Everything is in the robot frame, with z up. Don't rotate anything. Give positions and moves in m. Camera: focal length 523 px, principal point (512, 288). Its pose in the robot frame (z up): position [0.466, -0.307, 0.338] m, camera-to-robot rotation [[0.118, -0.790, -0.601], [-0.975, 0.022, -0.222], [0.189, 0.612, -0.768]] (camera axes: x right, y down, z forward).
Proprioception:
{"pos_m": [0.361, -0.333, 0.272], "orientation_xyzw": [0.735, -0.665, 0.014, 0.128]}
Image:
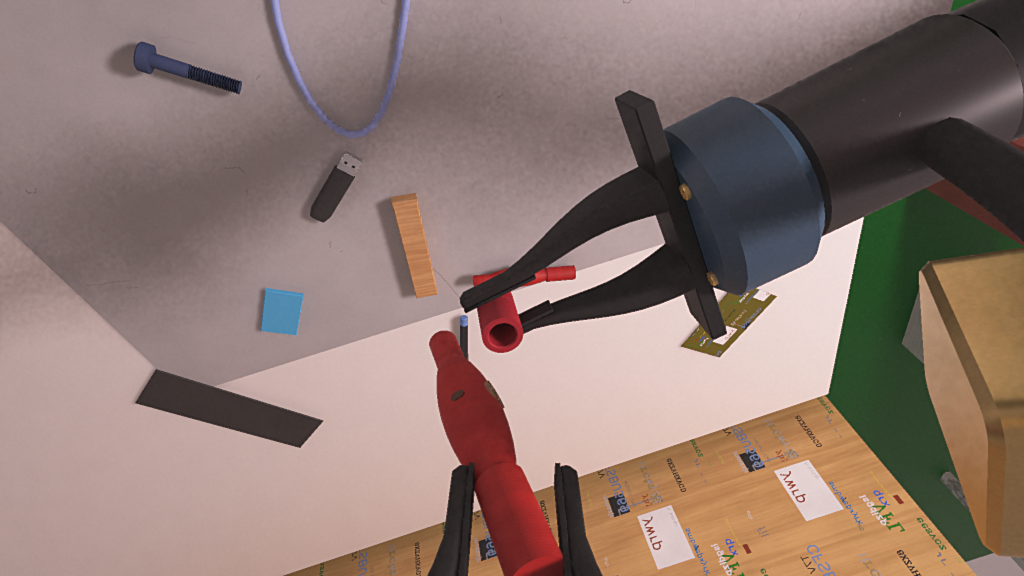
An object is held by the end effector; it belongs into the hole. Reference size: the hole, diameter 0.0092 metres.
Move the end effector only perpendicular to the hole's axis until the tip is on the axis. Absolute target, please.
[0.362, -0.353, 0.273]
